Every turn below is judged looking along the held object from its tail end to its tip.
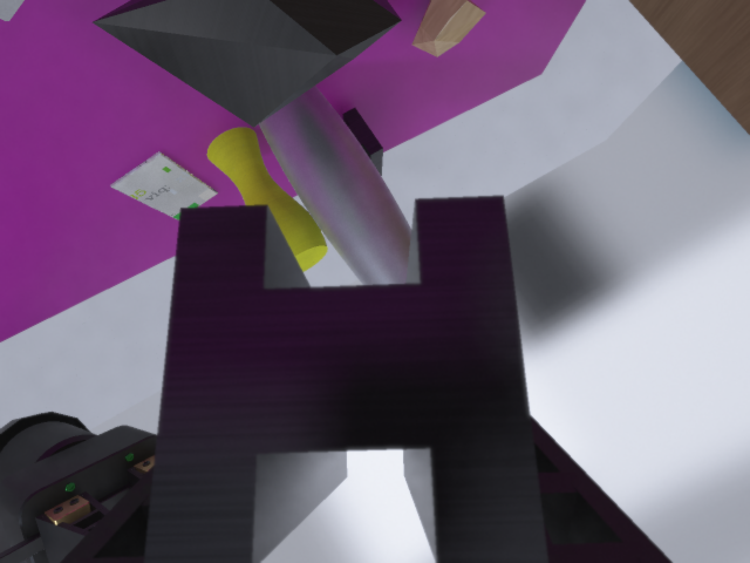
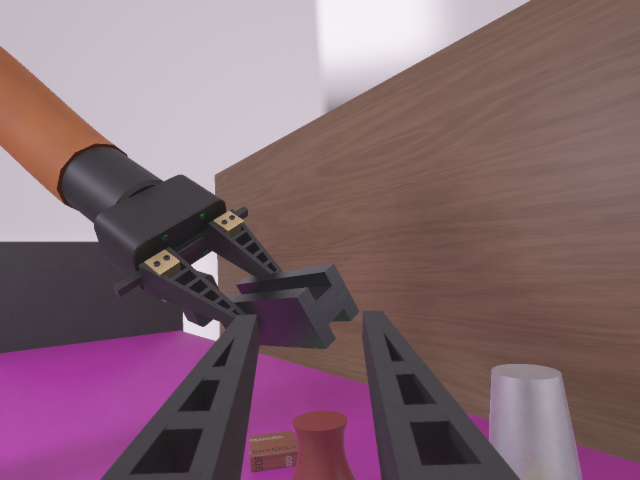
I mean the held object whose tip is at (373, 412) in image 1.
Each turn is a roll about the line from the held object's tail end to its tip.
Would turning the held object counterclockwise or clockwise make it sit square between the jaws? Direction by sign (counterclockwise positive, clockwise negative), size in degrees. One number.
0
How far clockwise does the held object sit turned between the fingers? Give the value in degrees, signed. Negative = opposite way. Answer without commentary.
0
